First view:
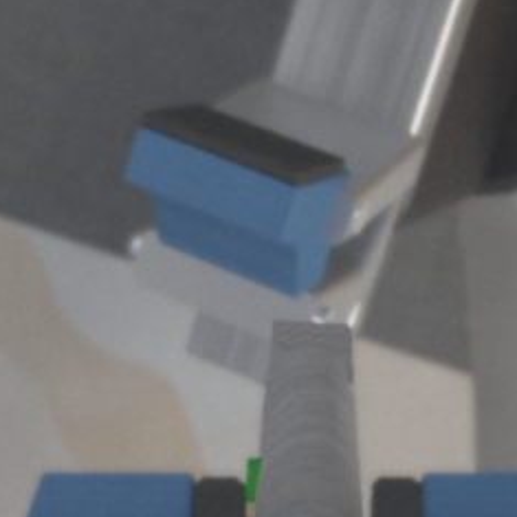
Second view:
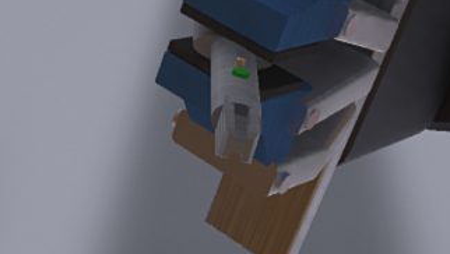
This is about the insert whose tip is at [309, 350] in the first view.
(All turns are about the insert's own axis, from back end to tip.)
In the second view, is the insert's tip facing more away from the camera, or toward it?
toward

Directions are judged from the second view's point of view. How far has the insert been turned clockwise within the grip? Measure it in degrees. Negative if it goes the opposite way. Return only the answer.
-4

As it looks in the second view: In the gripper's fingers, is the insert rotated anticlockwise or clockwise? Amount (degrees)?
4 degrees anticlockwise

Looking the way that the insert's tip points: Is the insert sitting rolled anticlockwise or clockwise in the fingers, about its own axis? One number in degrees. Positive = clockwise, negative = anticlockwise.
4
